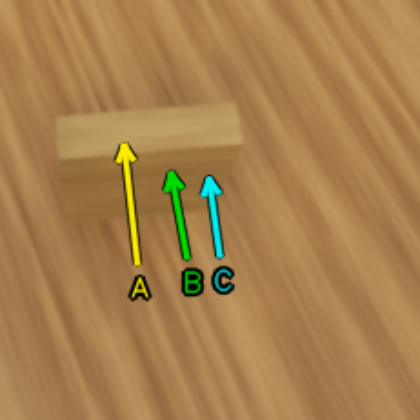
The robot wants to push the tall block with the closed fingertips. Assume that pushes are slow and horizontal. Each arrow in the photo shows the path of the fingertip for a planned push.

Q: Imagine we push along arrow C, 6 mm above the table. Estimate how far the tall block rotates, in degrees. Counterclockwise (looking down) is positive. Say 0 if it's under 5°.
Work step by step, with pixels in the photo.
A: The push goes from (219, 255) to (209, 179).
In the photo, it goes mostly up.
The center of mass is at (142, 168). Projected to the push's height, it's at (137, 195).
The push's line passes right of the center of mass.
Pushing up, right of the center of mass, turns it counterclockwise.
Answer: 22
